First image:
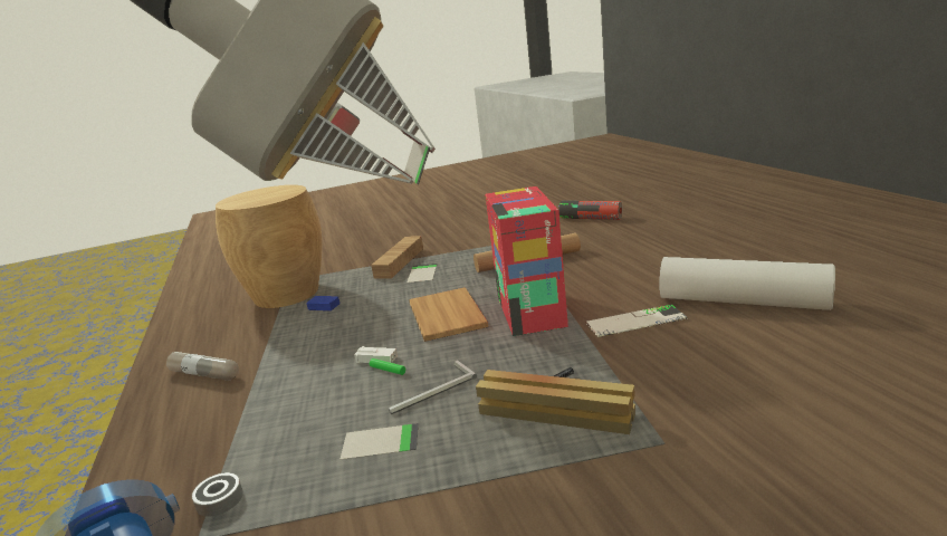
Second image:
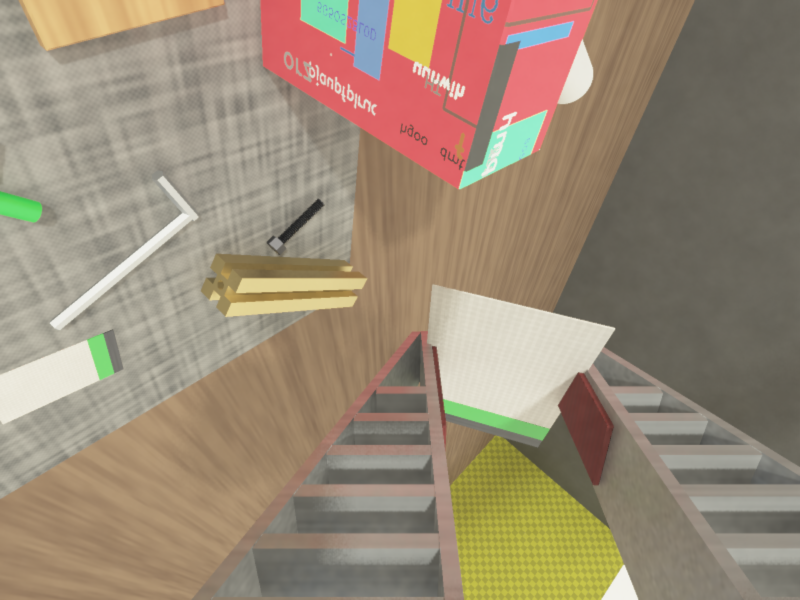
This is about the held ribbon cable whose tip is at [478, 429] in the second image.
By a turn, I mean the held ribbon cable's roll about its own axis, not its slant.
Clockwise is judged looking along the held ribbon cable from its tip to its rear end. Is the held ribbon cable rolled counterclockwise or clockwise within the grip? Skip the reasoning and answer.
Counterclockwise
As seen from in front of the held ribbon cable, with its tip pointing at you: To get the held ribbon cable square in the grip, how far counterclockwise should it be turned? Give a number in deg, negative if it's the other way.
-17
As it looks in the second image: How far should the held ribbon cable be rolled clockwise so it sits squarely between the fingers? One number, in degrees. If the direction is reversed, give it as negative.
-17
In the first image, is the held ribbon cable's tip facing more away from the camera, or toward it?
Toward
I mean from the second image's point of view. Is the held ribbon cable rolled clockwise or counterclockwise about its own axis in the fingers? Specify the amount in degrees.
Clockwise, 17°
